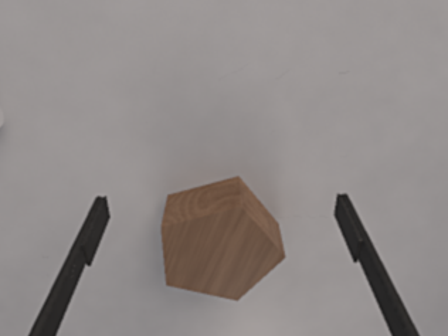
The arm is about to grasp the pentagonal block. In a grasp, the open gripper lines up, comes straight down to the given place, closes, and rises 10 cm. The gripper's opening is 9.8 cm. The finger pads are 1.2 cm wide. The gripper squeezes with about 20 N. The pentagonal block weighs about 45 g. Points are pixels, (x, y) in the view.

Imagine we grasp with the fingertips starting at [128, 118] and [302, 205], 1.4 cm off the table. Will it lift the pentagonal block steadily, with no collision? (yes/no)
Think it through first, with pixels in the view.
Way in: clear.
Between the pads: nothing. They close 0.3 cm to the side of it.
Answer: no
